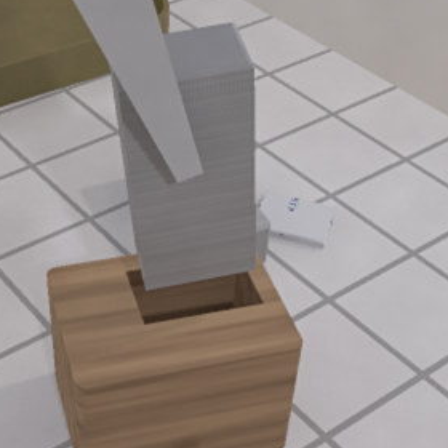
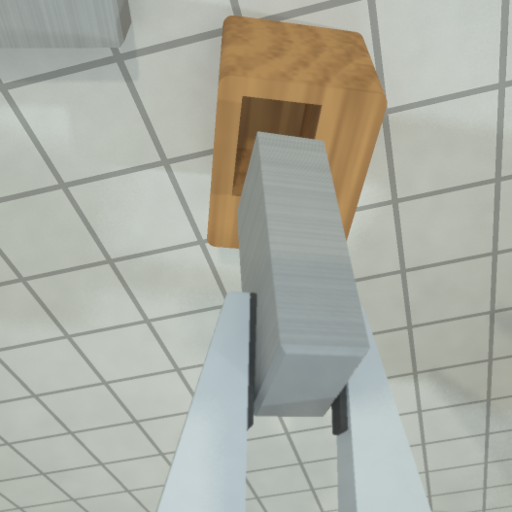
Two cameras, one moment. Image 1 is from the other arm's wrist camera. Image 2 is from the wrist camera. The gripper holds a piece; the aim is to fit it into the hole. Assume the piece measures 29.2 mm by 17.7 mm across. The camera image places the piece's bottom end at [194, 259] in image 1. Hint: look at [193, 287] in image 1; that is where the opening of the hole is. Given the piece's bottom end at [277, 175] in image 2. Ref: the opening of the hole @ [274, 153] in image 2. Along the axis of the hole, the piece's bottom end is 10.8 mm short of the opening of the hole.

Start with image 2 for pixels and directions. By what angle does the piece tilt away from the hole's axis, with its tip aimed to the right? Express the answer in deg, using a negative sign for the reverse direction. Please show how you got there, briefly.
Tip at [277, 175]
50 mm back along its center line: [297, 327]
If it were straight, that would be at [287, 310]
The difference has a component of 9.7 px to the right
At about 4.6 px/mm, that's 9.7 / 4.6 = 2.1 mm
Its tail end leans asin(2.1 / 50) = 2° that way, so its tip points to the left
Answer: -2
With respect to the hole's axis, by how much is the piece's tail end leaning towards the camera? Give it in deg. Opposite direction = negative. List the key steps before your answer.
Tip at [277, 175]
50 mm back along its center line: [297, 327]
If it were straight, that would be at [287, 310]
The difference has a component of 19.3 px further from the camera
At about 3.01 px/mm, that's 19.3 / 3.01 = 6.4 mm
Its tail end leans asin(6.4 / 50) = 7° that way, so its tip points nearer to the camera
Answer: -7
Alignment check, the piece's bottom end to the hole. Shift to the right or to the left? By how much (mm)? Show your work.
Tip at [277, 175], hole at [274, 153]
Gap along the axis ≈ 10.8 mm
Pushed straight in, it lands at [276, 154]
Its miss has a component of 1.7 px to the right
Scale that way ≈ 3.43 px/mm
Offset = 1.7 / 3.43 = 0.5 mm
Answer: 0.5 mm left
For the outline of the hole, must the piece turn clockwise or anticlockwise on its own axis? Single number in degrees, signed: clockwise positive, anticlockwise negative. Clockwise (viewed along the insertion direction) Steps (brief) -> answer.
Across its tip, its midline runs from [250, 172] to [304, 178]
Matched to the hole, that would run from [250, 173] to [304, 176]
So it's rolled about 5° clockwise
Answer: -5
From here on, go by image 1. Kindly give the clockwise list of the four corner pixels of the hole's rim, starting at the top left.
[125, 271], [238, 252], [263, 303], [144, 324]
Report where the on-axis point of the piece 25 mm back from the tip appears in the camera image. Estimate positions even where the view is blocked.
[188, 189]
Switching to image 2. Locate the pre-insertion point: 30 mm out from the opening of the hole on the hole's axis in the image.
[278, 218]
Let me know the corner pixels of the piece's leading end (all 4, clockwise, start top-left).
[260, 132], [317, 140], [292, 212], [241, 206]
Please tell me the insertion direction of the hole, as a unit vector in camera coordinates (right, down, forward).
[-0.05, -0.69, 0.72]
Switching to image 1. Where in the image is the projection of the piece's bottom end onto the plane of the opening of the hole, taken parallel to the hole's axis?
[192, 288]
